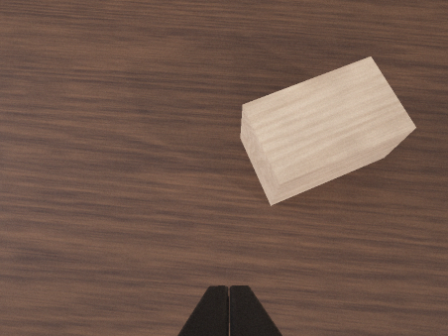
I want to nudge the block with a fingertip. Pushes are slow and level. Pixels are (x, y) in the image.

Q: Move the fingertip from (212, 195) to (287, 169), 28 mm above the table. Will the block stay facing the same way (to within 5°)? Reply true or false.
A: false
